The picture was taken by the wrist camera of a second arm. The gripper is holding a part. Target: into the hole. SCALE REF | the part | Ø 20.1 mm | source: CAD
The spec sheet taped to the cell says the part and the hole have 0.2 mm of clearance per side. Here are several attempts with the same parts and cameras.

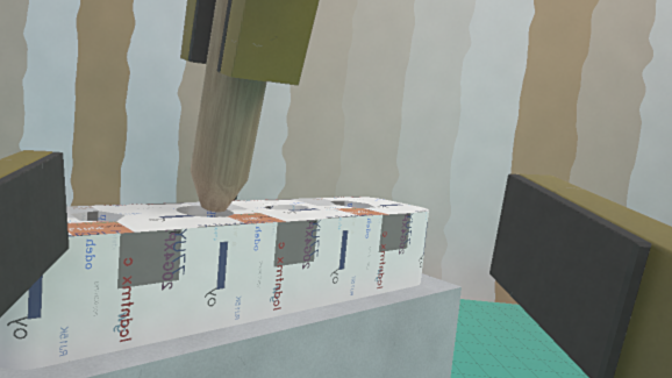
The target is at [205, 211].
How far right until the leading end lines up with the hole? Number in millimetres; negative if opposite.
-3

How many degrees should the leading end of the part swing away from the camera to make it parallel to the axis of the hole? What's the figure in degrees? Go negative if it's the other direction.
-11.3

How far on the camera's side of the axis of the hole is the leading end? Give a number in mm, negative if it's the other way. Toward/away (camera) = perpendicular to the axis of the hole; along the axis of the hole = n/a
2

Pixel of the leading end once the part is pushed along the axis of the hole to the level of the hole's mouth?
[213, 212]

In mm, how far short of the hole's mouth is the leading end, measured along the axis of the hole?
2 mm

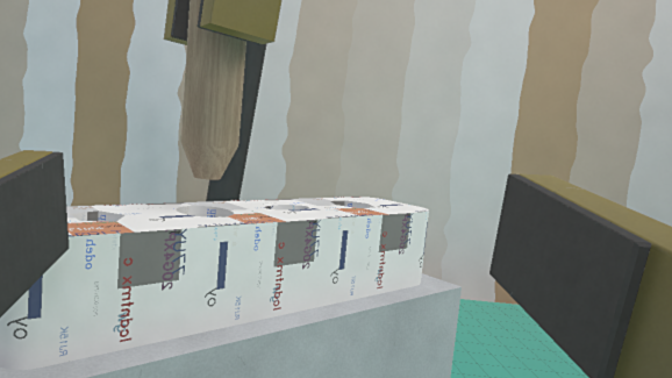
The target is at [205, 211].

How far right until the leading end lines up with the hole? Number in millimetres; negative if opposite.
0

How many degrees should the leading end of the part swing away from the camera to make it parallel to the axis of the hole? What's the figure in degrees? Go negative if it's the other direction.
0.0

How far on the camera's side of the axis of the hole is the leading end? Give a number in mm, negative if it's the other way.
0

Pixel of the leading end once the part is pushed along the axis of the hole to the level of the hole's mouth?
[204, 211]

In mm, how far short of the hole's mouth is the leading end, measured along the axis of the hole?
12 mm

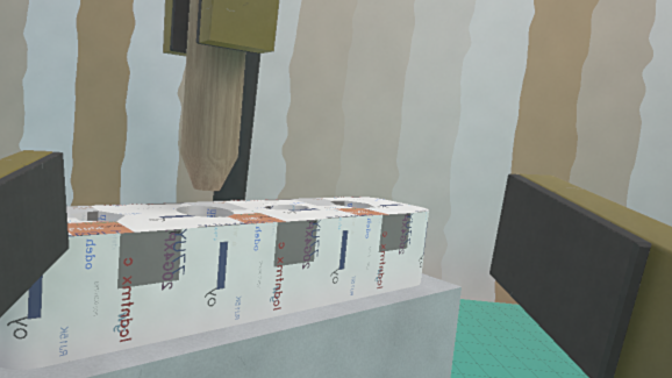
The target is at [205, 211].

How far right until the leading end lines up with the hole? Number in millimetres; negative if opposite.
0

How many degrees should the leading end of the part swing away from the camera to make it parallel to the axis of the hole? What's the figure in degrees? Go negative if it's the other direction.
0.0

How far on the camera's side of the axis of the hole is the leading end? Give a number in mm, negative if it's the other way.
0

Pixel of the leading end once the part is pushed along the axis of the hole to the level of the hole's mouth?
[205, 211]

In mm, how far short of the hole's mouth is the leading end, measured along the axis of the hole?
8 mm

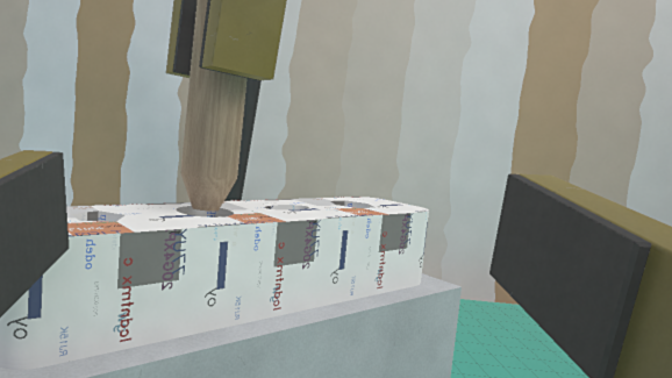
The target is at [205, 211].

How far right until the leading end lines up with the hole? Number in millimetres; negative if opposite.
0

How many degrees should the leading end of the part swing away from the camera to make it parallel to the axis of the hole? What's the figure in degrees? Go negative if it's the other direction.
5.0

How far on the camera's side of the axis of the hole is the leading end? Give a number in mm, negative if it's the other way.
0

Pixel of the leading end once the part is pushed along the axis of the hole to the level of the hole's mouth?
[205, 211]

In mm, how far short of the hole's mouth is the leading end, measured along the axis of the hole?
1 mm

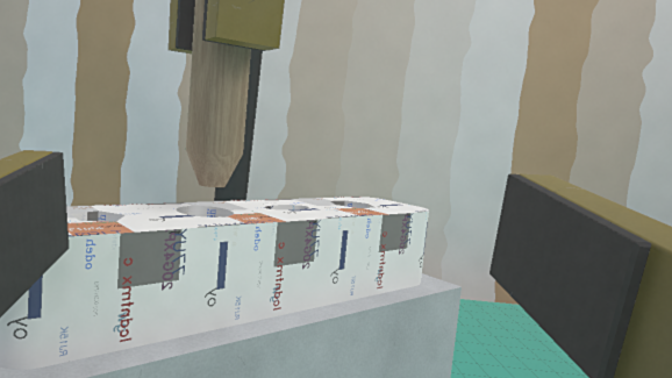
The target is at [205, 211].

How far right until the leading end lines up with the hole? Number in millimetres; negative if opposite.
-2

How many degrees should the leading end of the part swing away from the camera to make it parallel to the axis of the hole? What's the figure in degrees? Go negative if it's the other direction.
0.0

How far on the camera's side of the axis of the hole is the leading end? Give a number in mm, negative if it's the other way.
-1

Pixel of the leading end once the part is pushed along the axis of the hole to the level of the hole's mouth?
[210, 211]

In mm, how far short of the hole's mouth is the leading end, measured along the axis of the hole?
9 mm

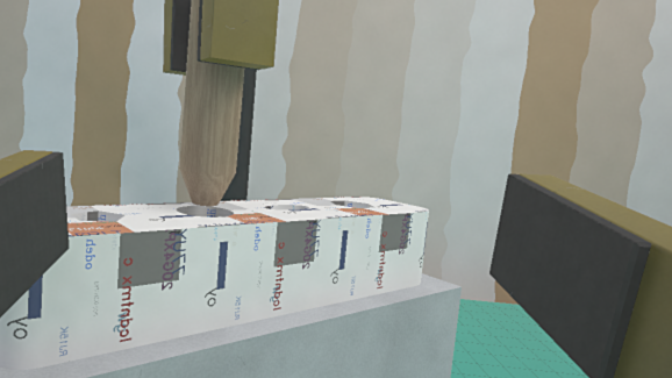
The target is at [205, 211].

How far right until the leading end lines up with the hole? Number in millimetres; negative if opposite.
0

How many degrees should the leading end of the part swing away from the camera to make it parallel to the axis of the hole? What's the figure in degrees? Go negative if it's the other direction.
0.0

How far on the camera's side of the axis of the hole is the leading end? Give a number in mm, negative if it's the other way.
-3

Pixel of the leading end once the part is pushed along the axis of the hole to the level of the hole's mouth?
[204, 209]

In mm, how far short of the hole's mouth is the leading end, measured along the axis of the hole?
2 mm

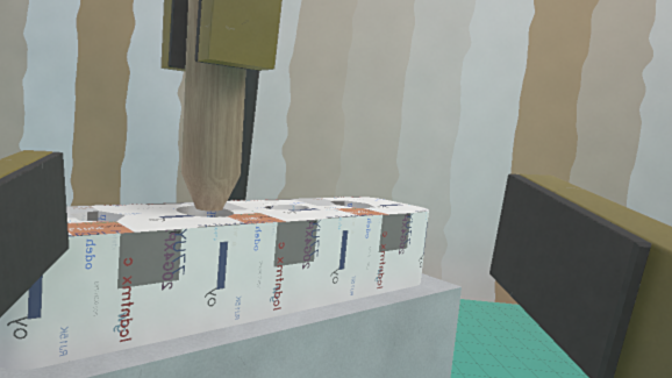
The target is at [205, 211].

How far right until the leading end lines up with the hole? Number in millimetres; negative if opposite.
-1

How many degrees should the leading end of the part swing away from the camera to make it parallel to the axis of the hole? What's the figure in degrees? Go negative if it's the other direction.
0.7

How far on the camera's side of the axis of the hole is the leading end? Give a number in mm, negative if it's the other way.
5

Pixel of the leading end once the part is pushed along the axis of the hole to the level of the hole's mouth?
[208, 214]

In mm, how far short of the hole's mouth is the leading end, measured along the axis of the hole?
2 mm

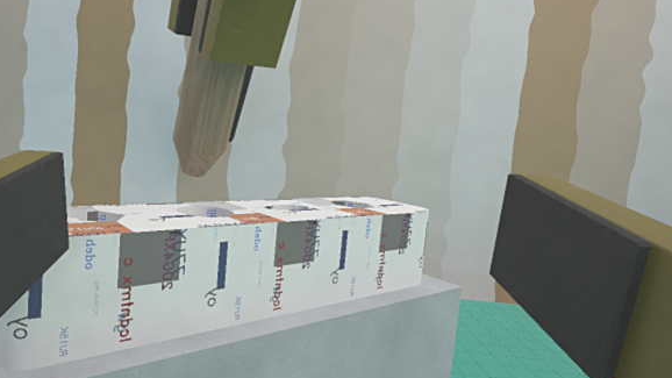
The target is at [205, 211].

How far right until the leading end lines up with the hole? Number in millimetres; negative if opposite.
5

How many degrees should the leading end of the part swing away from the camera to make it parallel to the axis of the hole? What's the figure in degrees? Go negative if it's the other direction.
-20.4

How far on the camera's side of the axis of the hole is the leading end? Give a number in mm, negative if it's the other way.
-13

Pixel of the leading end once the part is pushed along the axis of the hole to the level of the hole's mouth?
[191, 204]

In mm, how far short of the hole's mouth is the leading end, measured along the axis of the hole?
13 mm
